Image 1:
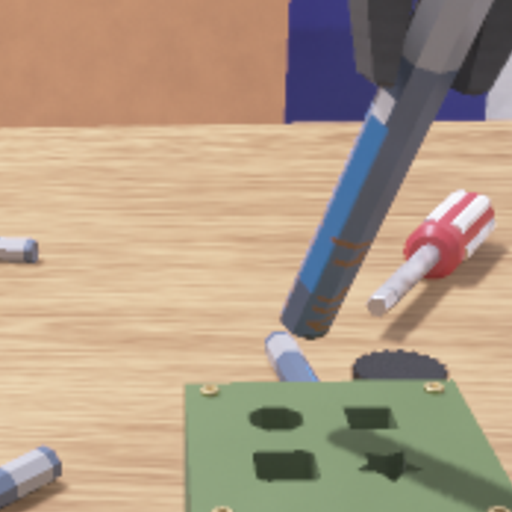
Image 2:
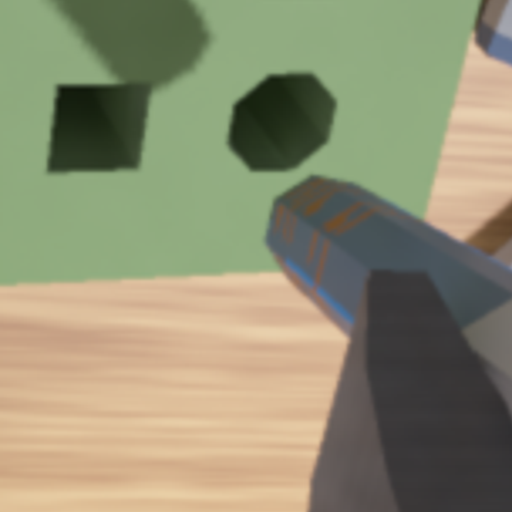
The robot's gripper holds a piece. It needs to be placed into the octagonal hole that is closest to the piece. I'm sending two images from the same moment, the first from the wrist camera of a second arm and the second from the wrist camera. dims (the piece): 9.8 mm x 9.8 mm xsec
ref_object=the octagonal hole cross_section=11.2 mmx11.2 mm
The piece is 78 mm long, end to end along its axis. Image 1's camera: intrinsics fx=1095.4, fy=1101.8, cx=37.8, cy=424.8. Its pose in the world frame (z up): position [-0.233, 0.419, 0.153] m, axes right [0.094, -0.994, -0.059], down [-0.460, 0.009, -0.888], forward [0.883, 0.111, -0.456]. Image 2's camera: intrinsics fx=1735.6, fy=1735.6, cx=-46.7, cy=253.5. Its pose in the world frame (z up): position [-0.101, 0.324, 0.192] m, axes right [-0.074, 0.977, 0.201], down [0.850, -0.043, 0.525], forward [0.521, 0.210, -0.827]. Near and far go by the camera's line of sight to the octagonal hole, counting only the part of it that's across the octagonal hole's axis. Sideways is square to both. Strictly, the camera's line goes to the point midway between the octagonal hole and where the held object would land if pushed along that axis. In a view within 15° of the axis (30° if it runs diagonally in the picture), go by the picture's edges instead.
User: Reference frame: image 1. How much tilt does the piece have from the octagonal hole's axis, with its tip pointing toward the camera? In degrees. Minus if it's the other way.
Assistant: -21
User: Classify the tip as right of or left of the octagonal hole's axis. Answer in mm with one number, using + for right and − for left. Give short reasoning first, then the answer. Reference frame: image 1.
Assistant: Tip at (303, 323), octagonal hole at (275, 418)
Gap along the axis ≈ 21.7 mm
Pushed straight in, it lands at (298, 419)
Its miss has a component of 22.4 px right
Scale that way ≈ 4.86 px/mm
Offset = 22.4 / 4.86 = 4.6 mm
Answer: 4.6
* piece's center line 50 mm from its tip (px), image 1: (401, 113)
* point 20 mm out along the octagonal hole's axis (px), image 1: (279, 330)
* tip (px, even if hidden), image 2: (320, 230)
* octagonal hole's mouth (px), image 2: (281, 123)
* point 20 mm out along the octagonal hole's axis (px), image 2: (359, 223)
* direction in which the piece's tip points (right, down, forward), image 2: [0.02, -0.16, 0.99]
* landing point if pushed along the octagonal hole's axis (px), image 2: (239, 120)
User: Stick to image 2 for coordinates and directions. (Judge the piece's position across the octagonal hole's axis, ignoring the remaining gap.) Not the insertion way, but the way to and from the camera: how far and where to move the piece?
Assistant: 3.3 mm farther from the camera
